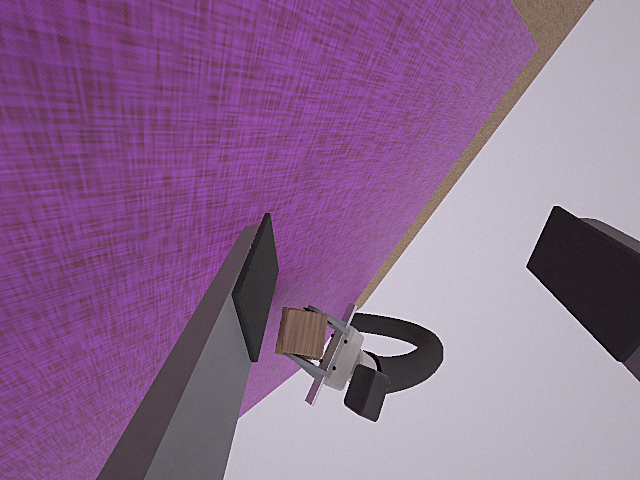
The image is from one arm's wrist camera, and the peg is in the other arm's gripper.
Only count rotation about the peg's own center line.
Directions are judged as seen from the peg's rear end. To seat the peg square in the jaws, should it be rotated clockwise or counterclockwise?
counterclockwise
